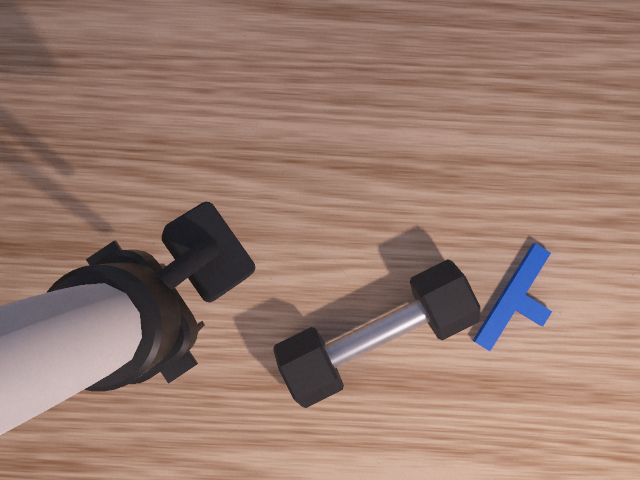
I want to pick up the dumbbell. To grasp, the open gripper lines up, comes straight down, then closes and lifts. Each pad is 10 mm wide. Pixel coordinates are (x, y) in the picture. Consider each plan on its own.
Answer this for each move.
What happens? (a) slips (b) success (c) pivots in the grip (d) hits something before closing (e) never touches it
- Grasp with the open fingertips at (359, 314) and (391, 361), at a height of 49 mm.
e
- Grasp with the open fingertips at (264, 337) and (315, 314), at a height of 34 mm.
e
